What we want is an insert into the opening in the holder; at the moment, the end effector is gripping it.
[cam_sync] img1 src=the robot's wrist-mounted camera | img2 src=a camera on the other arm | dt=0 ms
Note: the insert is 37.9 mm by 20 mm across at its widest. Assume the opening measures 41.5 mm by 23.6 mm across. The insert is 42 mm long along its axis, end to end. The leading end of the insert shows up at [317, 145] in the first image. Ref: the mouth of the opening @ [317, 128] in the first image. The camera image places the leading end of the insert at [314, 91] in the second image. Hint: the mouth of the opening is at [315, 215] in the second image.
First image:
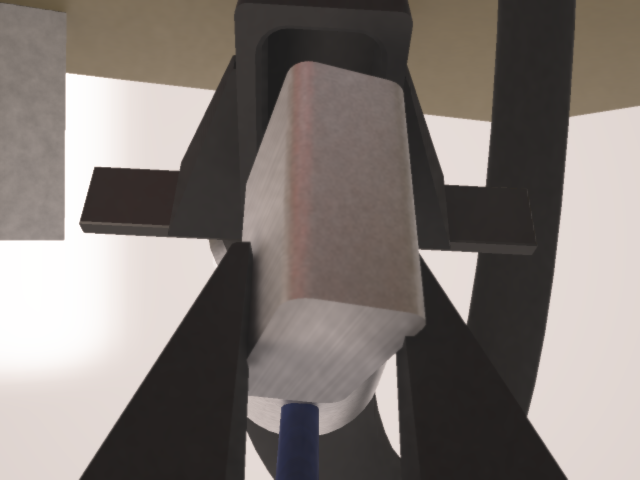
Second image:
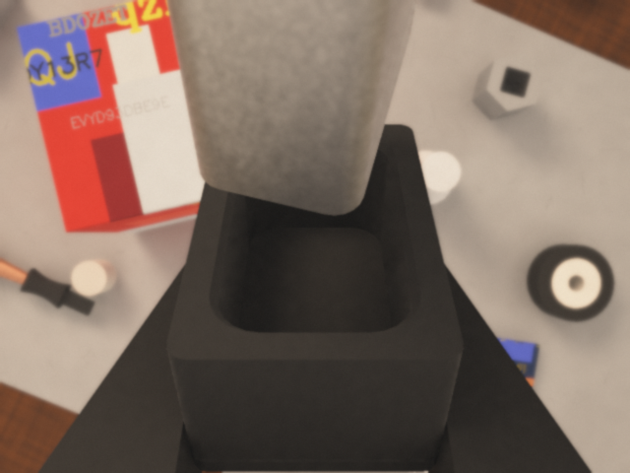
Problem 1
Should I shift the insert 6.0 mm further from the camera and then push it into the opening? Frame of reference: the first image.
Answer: Not yet. Tilt the insert's tail end 16 degrees nearer to the camera, pivoting on its leading end. Turn it 15 degrees anticlockwise, as seen from its tail end. Then make that move, and slide it straight in.
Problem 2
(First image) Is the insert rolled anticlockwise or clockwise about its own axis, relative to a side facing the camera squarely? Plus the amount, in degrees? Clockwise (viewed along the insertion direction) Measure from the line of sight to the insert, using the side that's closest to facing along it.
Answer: 18 degrees clockwise
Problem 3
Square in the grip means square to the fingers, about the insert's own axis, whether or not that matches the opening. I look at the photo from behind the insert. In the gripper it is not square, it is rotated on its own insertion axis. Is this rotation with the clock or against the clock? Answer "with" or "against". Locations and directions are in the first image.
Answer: with
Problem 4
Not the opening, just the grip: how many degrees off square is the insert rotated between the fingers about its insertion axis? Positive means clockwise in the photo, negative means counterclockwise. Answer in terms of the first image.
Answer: 18°
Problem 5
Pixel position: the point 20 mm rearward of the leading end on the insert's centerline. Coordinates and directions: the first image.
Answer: [317, 237]
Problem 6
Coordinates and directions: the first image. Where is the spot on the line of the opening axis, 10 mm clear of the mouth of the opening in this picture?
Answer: [316, 155]
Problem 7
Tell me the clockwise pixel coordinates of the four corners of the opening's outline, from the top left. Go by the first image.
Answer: [260, 29], [385, 36], [363, 208], [261, 203]
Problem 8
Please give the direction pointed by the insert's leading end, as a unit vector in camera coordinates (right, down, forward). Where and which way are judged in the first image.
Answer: [0.00, -0.84, 0.54]
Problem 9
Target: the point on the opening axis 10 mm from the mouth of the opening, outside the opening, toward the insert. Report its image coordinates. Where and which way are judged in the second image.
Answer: [315, 154]
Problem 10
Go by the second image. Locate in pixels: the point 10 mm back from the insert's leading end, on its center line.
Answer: [317, 27]
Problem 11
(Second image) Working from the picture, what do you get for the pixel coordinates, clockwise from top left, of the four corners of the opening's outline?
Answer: [243, 138], [386, 138], [418, 326], [211, 326]
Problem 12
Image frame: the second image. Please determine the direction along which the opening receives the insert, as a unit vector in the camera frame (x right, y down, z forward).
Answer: [0.00, 0.77, 0.64]
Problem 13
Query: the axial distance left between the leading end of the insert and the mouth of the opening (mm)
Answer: 15.9
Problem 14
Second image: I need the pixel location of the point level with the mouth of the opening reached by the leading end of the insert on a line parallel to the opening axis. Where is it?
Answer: [314, 190]
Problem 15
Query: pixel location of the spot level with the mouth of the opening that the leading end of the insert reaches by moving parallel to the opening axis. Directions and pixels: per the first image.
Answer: [318, 102]
